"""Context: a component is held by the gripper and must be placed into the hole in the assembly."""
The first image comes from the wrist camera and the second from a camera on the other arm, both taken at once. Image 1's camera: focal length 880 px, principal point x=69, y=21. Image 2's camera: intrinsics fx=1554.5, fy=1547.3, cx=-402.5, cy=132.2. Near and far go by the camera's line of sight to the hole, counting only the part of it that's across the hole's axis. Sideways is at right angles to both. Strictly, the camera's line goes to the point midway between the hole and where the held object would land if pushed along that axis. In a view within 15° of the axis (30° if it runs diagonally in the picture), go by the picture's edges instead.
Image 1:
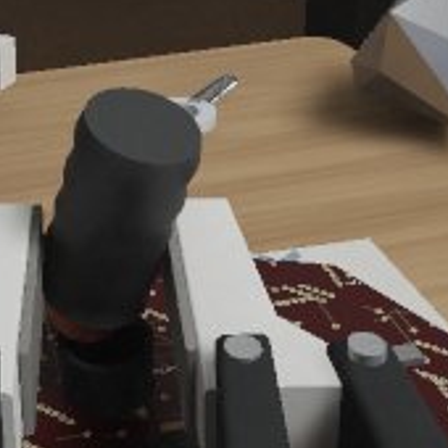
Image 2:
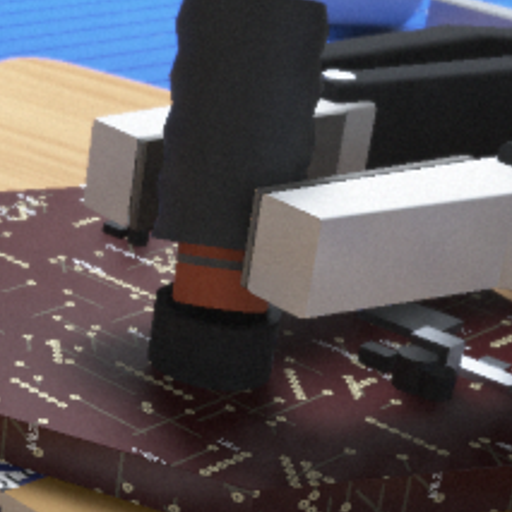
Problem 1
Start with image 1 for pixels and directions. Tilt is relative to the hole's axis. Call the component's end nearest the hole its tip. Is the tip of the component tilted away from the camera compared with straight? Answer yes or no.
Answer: yes
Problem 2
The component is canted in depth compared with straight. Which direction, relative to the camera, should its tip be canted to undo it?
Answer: Toward the camera
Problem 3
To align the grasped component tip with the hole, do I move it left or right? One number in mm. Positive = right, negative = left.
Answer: 3.8
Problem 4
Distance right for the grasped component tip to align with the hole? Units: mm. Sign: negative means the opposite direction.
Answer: 3.8
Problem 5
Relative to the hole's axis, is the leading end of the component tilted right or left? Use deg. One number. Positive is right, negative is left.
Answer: -14
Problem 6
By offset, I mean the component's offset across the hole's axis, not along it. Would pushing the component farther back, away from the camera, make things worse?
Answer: Yes
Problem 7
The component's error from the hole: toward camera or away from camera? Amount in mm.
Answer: Away from camera, 3.8 mm.
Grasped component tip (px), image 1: x=82, y=314
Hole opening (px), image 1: x=105, y=337
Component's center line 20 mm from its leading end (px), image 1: x=109, y=230
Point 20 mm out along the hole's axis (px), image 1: x=101, y=234
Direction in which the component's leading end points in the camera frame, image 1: [-0.21, 0.84, 0.50]
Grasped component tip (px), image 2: x=218, y=305
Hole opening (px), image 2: x=217, y=304
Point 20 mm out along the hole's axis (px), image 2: x=237, y=170
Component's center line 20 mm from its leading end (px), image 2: x=235, y=160
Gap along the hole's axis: 2.1 mm
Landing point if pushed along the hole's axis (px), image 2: x=216, y=319
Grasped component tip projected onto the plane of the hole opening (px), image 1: x=82, y=324
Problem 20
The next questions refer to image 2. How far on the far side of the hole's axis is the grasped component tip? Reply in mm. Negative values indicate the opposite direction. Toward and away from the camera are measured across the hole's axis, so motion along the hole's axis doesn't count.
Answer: -5.4
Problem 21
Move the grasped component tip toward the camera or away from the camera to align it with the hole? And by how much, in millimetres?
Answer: 5.4 mm away
